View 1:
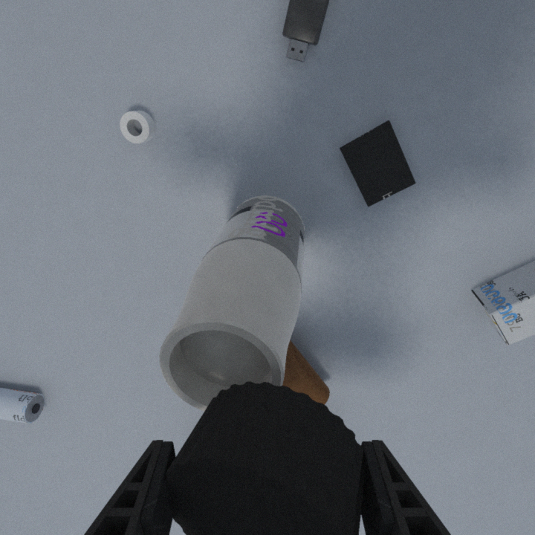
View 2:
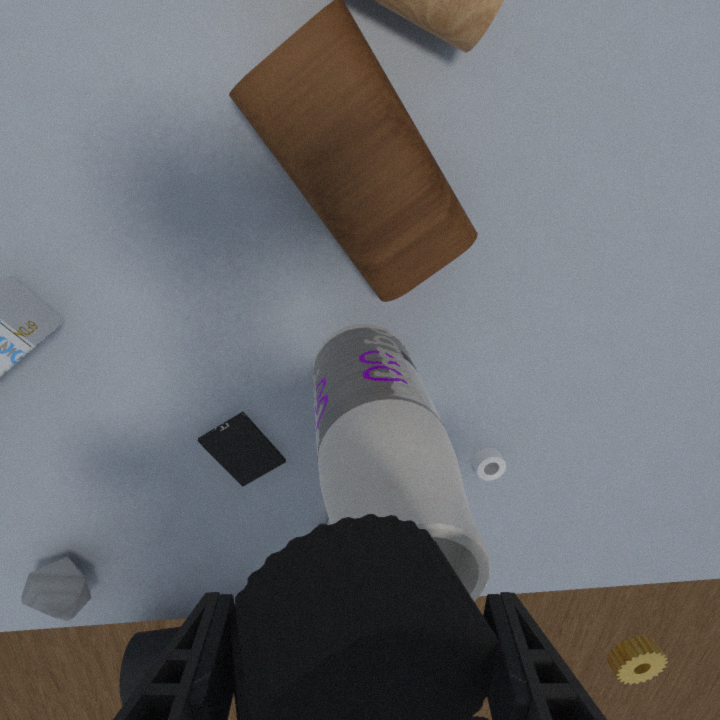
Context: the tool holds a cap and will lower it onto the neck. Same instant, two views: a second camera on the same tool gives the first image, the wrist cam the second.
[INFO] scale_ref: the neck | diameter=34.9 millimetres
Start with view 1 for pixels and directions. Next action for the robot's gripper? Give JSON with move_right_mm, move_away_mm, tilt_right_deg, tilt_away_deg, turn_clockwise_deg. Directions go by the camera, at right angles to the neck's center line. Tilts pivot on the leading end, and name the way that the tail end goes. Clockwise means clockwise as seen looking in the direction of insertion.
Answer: {"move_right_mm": -19.5, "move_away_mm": -8.7, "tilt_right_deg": 13, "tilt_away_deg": -3, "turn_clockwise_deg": 0}
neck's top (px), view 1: x=220, y=372
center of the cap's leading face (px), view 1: x=280, y=446
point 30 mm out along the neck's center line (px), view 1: x=183, y=481
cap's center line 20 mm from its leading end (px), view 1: x=251, y=529
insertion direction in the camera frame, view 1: [0.12, -0.45, 0.89]
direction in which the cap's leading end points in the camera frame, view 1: [0.34, -0.43, 0.84]
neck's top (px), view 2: x=417, y=583
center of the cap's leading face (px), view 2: x=342, y=602
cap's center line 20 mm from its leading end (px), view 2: x=381, y=712
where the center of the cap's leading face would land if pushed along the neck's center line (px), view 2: x=337, y=553
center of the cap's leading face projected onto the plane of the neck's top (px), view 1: x=284, y=409
